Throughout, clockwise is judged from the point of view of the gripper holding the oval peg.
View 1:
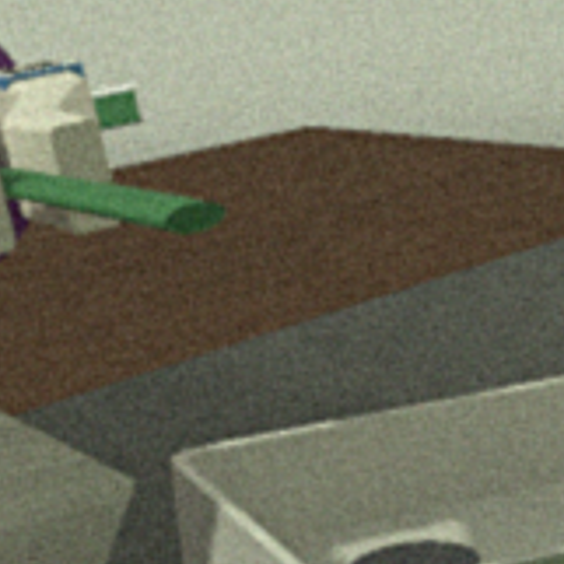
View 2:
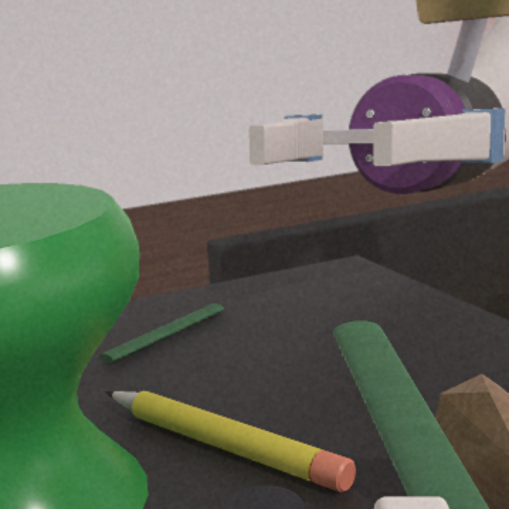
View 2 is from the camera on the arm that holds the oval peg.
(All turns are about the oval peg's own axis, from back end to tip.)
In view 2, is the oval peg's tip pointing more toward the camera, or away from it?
away
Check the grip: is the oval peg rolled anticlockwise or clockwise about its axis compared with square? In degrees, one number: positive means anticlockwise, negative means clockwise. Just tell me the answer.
2
